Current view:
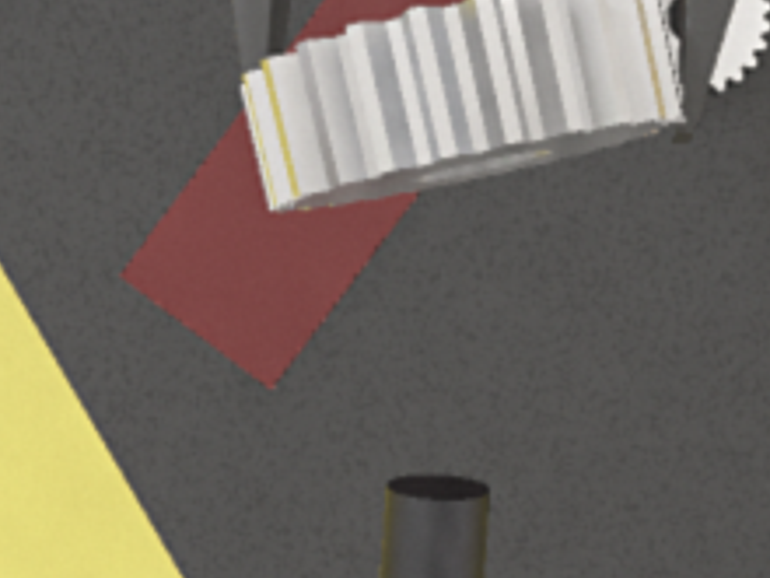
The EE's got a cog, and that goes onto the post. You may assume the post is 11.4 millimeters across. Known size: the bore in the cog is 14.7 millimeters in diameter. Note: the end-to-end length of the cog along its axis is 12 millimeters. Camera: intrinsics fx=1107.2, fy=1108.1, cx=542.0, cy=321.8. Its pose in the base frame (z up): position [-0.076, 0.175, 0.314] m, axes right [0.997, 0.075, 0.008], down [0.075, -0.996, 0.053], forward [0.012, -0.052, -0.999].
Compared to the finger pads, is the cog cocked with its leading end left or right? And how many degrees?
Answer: right, 17°
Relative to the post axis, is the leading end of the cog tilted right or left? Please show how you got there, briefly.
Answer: Leading end at (480, 166)
10 mm back along its center line: (458, 68)
If it were straight, that would be at (487, 65)
The difference has a component of 28.7 px left
At about 10.04 px/mm, that's 28.7 / 10.04 = 2.9 mm
Its tail end leans asin(2.9 / 10) = 17° that way, so its leading end points right
Answer: right
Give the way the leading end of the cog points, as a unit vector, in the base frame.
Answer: [0.29, -0.96, -0.03]
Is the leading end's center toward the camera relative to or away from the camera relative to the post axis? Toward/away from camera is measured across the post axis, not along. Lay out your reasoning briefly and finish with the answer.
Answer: Leading end at (480, 166), post at (438, 486)
Gap along the axis ≈ 34.4 mm
Pushed straight on, it lands at (457, 500)
Its miss has a component of 12.7 px toward the camera
Scale that way ≈ 2.41 px/mm
Offset = 12.7 / 2.41 = 5.3 mm
Answer: toward
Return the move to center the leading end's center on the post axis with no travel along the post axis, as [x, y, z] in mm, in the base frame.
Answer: [-2.4, 0.2, -5.1]
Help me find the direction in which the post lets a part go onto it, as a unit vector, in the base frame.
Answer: [0.00, -1.00, -0.04]
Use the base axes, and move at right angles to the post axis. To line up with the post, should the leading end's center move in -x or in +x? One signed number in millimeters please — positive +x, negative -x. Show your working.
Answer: Move right ≈ -2.1 mm, along [1.00, 0.00, -0.06]
Move away from the camera ≈ 5.3 mm, along [-0.06, 0.04, -1.00]
x: -2.1 × 1.0 + 5.3 × -0.06 = -2.4 mm
Answer: -2.4
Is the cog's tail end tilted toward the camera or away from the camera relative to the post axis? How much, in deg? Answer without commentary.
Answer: away, 2°
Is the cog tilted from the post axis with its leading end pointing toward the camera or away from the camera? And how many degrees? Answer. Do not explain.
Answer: toward, 2°
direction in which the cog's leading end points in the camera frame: [0.21, 0.97, 0.08]
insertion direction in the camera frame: [-0.08, 0.99, 0.10]
